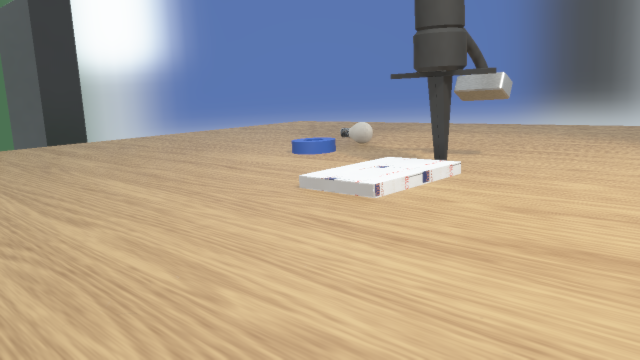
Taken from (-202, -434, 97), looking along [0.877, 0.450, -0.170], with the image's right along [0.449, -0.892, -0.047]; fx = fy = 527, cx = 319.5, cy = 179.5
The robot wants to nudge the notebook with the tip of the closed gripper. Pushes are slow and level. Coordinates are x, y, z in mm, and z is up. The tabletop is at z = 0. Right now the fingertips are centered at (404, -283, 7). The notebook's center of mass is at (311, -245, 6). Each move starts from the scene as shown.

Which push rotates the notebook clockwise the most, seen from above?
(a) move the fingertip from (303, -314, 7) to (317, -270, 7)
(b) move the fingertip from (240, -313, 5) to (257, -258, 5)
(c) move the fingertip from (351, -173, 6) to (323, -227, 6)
(b)

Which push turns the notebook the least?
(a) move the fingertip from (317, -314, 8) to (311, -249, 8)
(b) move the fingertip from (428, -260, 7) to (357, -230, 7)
(a)

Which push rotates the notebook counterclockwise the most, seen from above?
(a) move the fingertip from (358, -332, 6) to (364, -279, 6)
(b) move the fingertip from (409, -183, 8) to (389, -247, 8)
(a)
